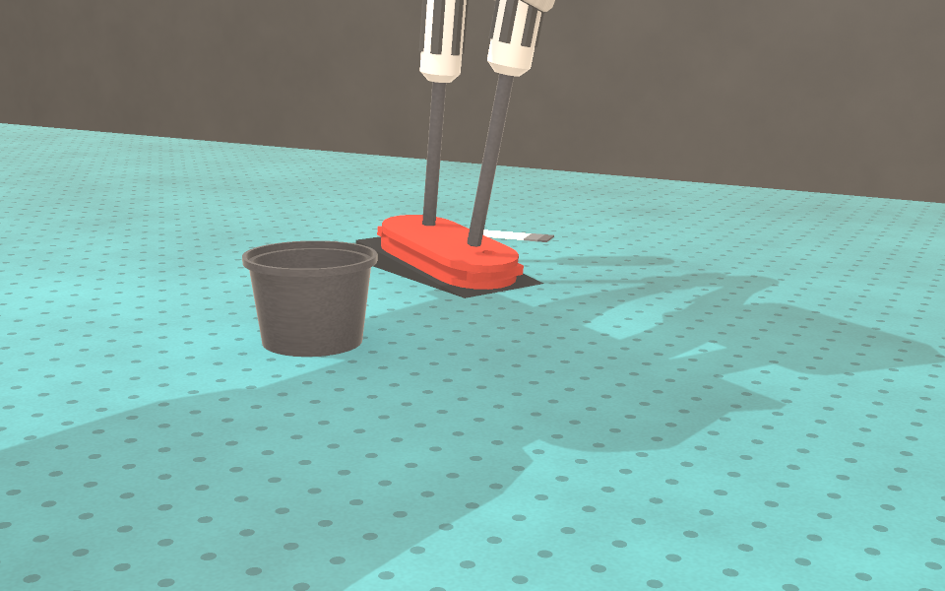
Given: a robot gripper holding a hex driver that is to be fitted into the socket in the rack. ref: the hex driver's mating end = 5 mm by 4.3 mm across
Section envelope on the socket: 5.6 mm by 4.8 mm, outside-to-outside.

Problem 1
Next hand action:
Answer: Swing the hex driver's back end 5.6° left, pivoting on its tip. Twist it 11.1° counterclockwise, as seen from its back end. Shift the hex driver 5.7 mm right and 2.6 mm away from the camera. Then slide it straight in.

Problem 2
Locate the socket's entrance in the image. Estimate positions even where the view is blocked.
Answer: (489, 252)

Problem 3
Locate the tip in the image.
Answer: (473, 245)

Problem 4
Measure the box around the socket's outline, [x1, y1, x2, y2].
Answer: [481, 250, 497, 254]

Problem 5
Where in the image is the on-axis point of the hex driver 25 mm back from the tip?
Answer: (487, 174)

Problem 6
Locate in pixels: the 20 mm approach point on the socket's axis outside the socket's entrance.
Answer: (494, 196)

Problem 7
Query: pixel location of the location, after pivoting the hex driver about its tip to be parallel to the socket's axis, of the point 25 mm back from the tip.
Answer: (480, 174)

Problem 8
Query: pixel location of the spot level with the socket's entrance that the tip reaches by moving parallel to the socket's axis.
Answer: (472, 253)
